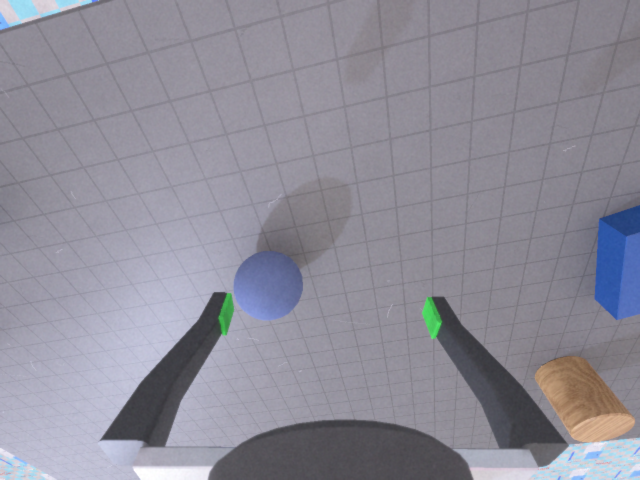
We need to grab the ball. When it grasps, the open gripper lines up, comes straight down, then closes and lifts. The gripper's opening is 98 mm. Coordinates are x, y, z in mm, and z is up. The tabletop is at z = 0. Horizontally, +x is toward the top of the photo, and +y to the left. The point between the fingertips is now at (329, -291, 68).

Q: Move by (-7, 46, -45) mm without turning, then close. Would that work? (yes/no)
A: no

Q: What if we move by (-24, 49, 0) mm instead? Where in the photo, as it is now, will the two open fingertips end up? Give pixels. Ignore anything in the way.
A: (151, 333) and (329, 336)

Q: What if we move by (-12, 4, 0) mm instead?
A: (228, 317) and (411, 320)

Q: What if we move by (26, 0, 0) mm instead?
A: (224, 260) and (434, 264)

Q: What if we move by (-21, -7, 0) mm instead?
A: (252, 328) and (430, 331)

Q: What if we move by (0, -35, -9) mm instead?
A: (303, 287) and (483, 291)

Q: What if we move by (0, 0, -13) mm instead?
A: (238, 283) and (417, 286)

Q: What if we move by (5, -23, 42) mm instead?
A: (267, 370) and (516, 373)
